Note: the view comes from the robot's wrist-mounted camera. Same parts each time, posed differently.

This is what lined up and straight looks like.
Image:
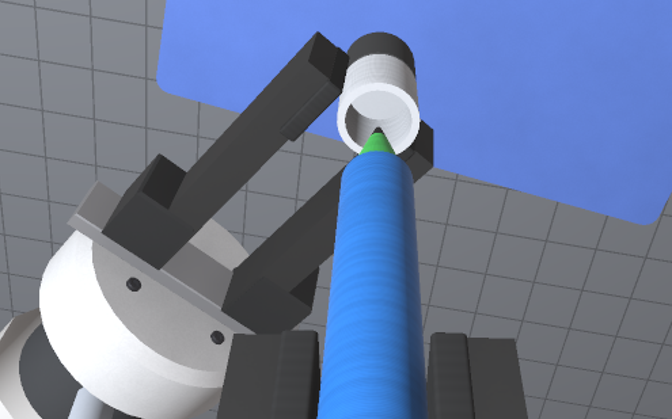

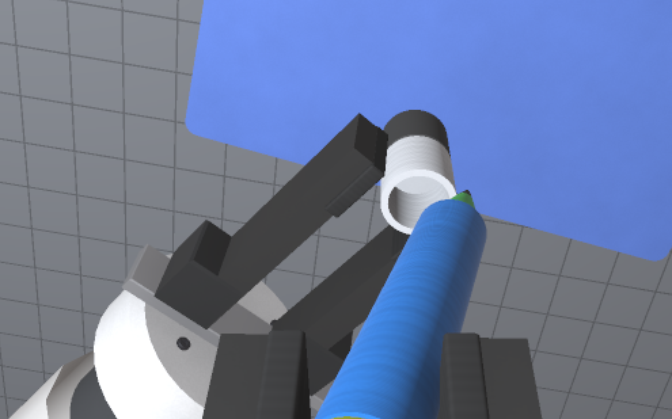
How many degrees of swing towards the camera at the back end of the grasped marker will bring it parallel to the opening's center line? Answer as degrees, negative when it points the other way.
-12

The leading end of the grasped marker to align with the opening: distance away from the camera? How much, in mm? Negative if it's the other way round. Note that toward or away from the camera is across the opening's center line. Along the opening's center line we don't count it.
8.7

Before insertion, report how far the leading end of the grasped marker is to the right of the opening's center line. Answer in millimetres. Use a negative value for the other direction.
14.1

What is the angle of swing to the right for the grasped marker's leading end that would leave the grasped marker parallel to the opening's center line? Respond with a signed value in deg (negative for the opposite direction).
-11
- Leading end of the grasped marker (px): (467, 192)
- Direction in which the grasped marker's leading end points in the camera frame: [0.23, -0.34, 0.91]

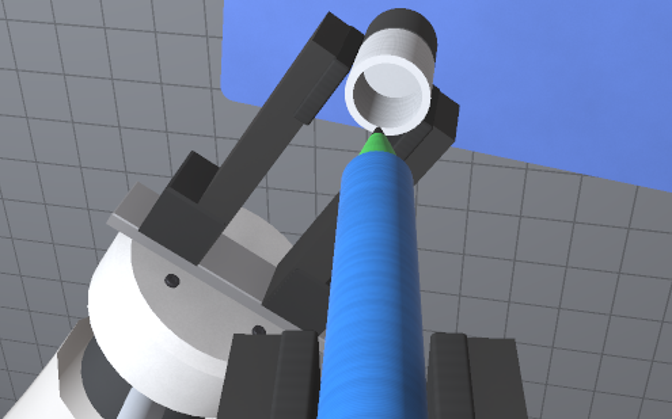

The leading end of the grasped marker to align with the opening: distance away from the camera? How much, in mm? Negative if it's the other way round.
-9.7

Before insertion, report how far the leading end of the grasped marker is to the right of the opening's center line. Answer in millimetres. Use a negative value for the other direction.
-0.2

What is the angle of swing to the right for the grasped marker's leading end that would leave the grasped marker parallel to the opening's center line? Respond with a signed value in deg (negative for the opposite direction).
6
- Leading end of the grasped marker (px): (378, 129)
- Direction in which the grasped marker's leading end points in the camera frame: [0.00, -0.51, 0.86]

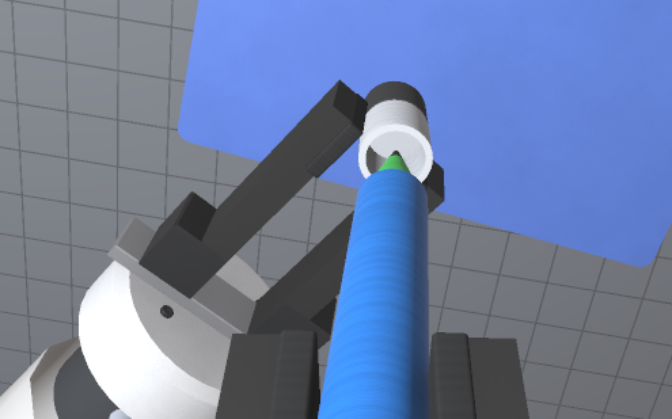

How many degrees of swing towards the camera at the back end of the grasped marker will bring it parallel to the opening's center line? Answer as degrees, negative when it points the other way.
0

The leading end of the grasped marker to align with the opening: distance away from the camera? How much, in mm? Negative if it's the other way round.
11.6

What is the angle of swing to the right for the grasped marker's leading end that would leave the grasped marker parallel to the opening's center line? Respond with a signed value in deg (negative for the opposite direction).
-3
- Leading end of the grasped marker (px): (396, 153)
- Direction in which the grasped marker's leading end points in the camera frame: [0.05, -0.45, 0.89]

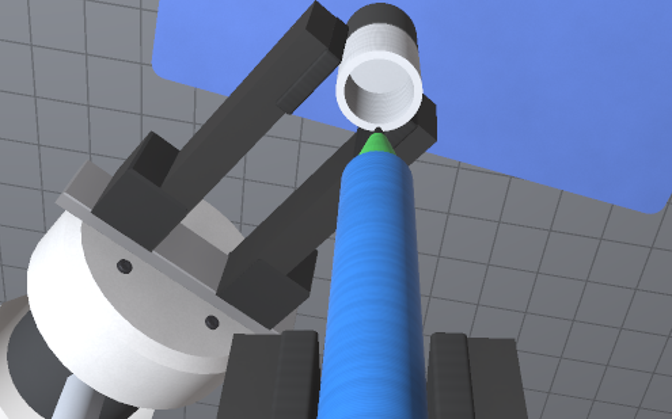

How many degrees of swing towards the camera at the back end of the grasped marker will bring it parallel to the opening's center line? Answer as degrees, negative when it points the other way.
0

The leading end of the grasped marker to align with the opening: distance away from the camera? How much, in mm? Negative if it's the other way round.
-10.8

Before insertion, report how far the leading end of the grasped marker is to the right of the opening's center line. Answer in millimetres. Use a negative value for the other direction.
-0.1

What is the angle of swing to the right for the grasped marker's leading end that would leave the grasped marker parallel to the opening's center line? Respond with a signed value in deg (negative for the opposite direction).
0
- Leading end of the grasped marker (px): (378, 129)
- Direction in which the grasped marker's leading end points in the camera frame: [0.00, -0.51, 0.86]

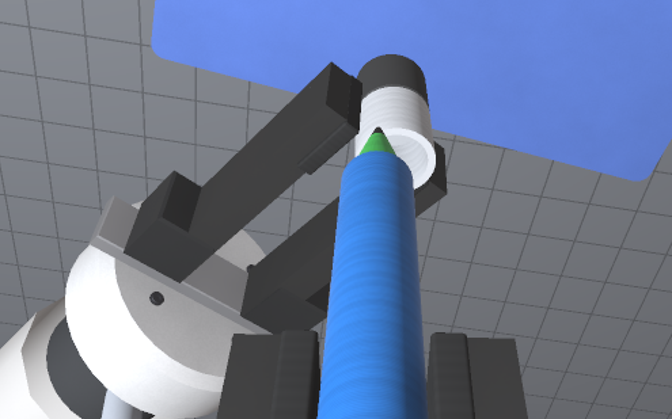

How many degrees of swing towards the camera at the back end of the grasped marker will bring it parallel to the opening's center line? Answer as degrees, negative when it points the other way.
-8

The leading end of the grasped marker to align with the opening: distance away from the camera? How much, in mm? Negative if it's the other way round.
13.0

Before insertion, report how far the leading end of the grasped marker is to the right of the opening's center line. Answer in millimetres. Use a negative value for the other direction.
-4.3

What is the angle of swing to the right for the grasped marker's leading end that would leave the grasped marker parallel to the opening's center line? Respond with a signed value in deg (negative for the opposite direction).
-1
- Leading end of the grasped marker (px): (378, 129)
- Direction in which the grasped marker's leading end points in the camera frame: [0.00, -0.51, 0.86]
